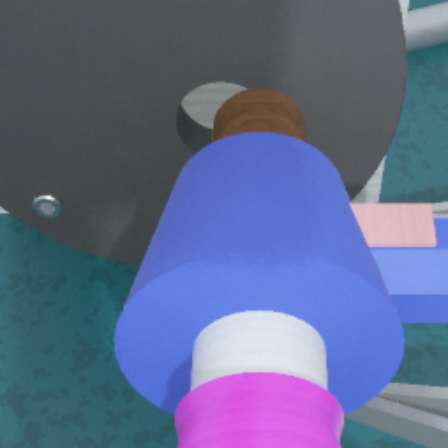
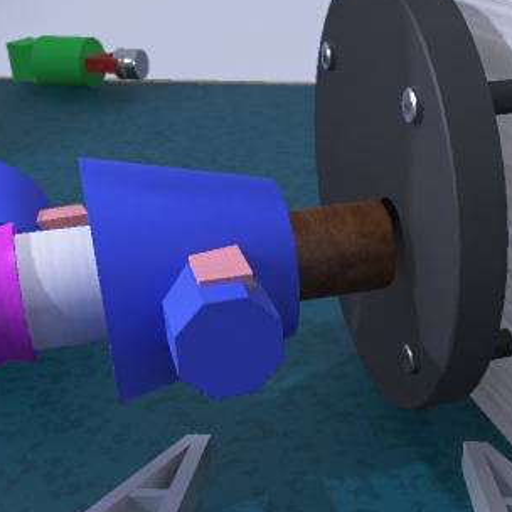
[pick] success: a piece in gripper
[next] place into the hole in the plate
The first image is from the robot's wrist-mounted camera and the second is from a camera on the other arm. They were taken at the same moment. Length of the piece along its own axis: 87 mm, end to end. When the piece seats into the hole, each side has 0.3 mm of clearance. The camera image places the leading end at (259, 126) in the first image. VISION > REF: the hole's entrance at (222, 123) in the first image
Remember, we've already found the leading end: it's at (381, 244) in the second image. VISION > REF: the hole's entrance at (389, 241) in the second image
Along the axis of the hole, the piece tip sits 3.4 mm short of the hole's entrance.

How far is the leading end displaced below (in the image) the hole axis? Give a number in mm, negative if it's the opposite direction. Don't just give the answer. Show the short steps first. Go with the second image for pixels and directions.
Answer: Leading end at (381, 244), hole at (389, 241)
Gap along the axis ≈ 3.4 mm
Pushed straight in, it lands at (401, 241)
Its miss has a component of 2.0 px toward the bottom of the picture
Scale that way ≈ 6.03 px/mm
Offset = 2.0 / 6.03 = 0.3 mm
Final answer: 0.3
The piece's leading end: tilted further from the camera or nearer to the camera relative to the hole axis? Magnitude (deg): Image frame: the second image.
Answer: 0 degrees
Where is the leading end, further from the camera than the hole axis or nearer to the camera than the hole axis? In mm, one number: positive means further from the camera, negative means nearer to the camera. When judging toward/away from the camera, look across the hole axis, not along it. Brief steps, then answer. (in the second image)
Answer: The second image: leading end at (381, 244), hole at (389, 241)
The first image: leading end at (259, 126), hole at (222, 123)
Let g be the gap along the axis, d the offset away from the second image's camera, and s the offset downward in the second image
s ≈ 0.3 mm
In the second image it looks 1.3 mm out along the axis: 0.95 g + 0.31 d = 1.3
In the first image it looks 5.7 mm across the axis (right is positive): -0.9 d + 0.44 s = 5.7
Solving: g = 3.4 mm, d = -6.2 mm
Final answer: -6.2
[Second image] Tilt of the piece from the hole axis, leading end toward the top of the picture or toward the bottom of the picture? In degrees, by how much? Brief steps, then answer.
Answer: Leading end at (381, 244)
50 mm back along its center line: (63, 287)
If it were straight, that would be at (63, 287)
The difference has a component of 0.0 px toward the top of the picture
At about 6.8 px/mm, that's 0.0 / 6.8 = 0.0 mm
Its tail end leans asin(0.0 / 50) = 0° that way
Final answer: 0 degrees
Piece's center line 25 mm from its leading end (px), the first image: (259, 243)
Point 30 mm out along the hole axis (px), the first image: (217, 261)
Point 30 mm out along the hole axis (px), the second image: (214, 264)
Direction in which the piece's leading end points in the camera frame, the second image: [0.95, -0.16, 0.26]
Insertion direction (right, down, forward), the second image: [0.95, -0.16, 0.26]
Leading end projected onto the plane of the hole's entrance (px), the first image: (259, 112)
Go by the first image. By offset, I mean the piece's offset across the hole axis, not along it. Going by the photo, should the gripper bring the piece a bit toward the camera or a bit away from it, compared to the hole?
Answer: A bit away from the camera, 2.2 mm.
